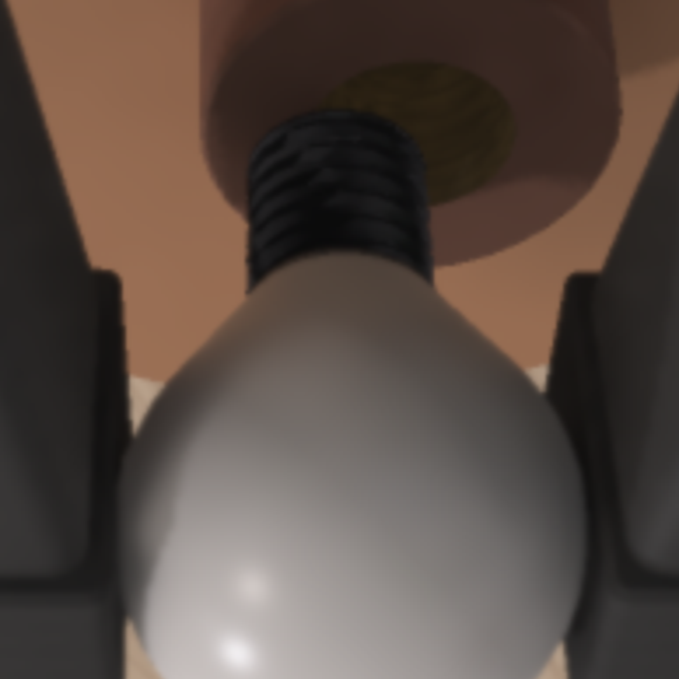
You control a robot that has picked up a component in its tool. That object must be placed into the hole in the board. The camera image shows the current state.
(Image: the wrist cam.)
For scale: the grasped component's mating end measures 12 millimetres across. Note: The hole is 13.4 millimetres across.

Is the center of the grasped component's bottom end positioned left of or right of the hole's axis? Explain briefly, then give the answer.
Leading end at (335, 168), hole at (410, 138)
Gap along the axis ≈ 0.1 mm
Pushed straight in, it lands at (335, 167)
Its miss has a component of 76.3 px left
Scale that way ≈ 15.55 px/mm
Offset = 76.3 / 15.55 = 4.9 mm
Answer: left
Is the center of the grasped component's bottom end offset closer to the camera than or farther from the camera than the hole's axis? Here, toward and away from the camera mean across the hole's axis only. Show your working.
Leading end at (335, 168), hole at (410, 138)
Gap along the axis ≈ 0.1 mm
Pushed straight in, it lands at (335, 167)
Its miss has a component of 23.7 px farther from the camera
Scale that way ≈ 10.84 px/mm
Offset = 23.7 / 10.84 = 2.2 mm
Answer: farther
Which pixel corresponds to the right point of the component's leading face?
(424, 163)
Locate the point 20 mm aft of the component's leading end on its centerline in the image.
(345, 423)
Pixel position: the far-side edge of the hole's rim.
(412, 209)
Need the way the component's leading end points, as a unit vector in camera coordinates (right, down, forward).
[-0.03, -0.89, 0.46]
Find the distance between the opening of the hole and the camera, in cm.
12.7 cm
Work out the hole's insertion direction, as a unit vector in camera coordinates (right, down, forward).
[-0.03, -0.89, 0.46]
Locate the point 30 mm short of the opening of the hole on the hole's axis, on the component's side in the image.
(436, 541)
